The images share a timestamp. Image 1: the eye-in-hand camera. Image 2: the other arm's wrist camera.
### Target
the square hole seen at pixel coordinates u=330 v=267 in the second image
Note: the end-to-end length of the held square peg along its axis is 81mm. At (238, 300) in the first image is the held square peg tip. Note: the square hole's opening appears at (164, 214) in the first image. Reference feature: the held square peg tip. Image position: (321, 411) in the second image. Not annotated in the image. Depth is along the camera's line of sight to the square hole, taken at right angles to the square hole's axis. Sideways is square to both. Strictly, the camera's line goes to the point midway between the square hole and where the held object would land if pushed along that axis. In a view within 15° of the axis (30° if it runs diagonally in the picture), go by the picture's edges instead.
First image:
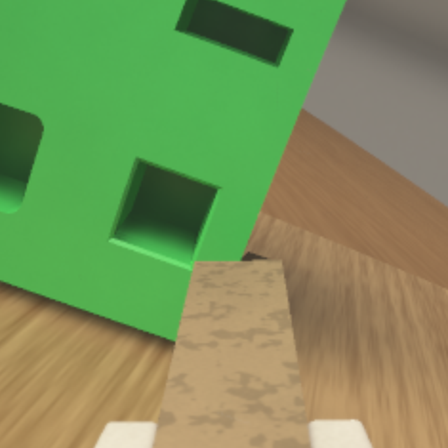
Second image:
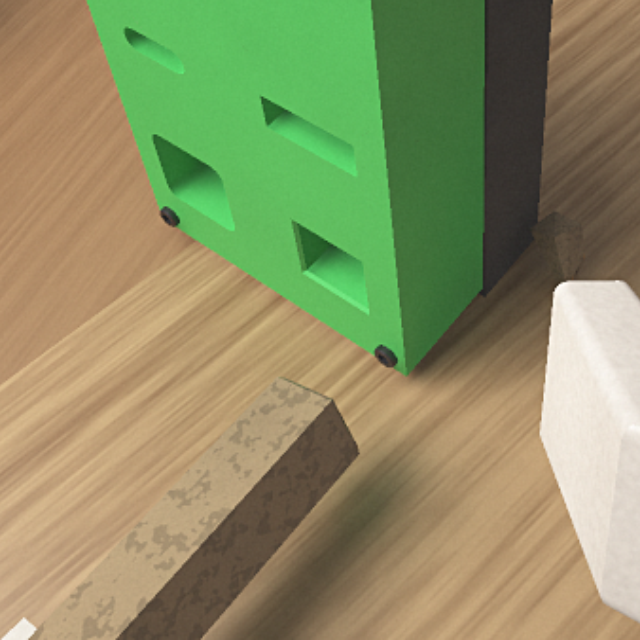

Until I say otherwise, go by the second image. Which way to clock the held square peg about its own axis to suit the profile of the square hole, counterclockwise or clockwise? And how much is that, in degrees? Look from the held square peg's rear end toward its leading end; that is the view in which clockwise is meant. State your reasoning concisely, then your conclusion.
Across its leading end, its midline runs from (308, 388) to (333, 434)
Matched to the square hole, that would run from (318, 393) to (324, 428)
So it's rolled about 21° counterclockwise
So: clockwise, 21°

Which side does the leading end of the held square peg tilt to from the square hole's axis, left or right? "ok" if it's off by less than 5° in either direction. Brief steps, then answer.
Leading end at (321, 411)
50 mm back along its center line: (160, 589)
If it were straight, that would be at (161, 591)
The difference has a component of 2.0 px left
At about 5.02 px/mm, that's 2.0 / 5.02 = 0.4 mm
Its rear end leans asin(0.4 / 50) = 0° that way
So: ok

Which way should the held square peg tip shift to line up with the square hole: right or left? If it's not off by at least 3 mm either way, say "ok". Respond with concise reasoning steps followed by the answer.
Leading end at (321, 411), square hole at (330, 267)
Gap along the axis ≈ 29.3 mm
Pushed straight in, it lands at (401, 321)
Its miss has a component of 88.5 px right
Scale that way ≈ 4.23 px/mm
Offset = 88.5 / 4.23 = 20.9 mm
So: left
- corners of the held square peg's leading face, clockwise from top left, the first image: (200, 265), (275, 264), (275, 334), (202, 335)
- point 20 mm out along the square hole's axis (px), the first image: (153, 235)
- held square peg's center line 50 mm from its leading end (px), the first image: (235, 405)
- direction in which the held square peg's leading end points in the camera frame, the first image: [-0.08, -0.37, 0.93]
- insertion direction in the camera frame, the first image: [-0.07, -0.38, 0.92]
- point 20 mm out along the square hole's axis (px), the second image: (275, 324)
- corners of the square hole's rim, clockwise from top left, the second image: (294, 223), (359, 262), (366, 311), (304, 272)
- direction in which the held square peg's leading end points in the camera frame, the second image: [0.63, -0.61, 0.48]
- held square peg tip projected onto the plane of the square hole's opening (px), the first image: (241, 260)
